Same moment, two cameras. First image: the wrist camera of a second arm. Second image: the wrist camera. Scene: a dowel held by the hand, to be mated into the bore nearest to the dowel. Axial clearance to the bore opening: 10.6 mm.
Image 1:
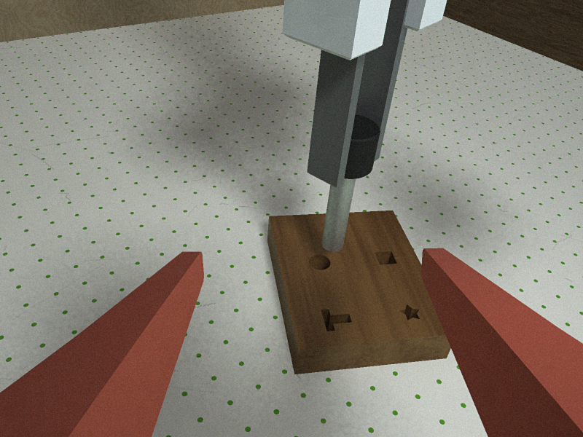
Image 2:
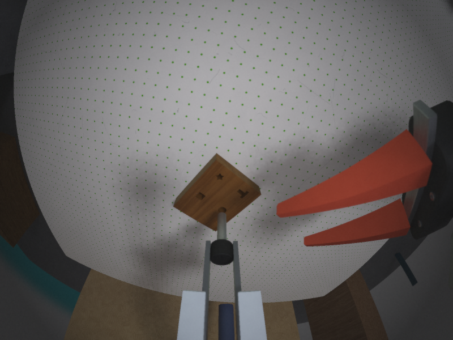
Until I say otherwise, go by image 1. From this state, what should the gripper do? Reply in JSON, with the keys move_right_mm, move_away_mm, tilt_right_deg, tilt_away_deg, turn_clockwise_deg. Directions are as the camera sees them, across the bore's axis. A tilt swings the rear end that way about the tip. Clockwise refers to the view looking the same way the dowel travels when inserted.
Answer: {"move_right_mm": -3.5, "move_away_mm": 1.9, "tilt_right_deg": 0, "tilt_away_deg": 0, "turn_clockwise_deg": 0}
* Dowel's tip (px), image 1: (331, 246)
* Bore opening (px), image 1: (319, 262)
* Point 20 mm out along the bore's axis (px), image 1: (325, 222)
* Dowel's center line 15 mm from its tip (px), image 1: (337, 214)
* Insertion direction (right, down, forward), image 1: [-0.08, 0.78, 0.62]
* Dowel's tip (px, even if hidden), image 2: (221, 214)
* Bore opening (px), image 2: (222, 210)
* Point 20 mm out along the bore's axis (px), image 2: (222, 224)
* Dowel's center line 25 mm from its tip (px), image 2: (221, 234)
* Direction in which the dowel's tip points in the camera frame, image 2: [-0.02, -0.49, 0.87]
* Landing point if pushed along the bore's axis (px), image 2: (221, 207)
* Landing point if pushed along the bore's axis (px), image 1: (328, 267)
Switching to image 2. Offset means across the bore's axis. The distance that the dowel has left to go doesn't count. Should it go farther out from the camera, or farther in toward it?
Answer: Farther out from the camera, 4.0 mm.
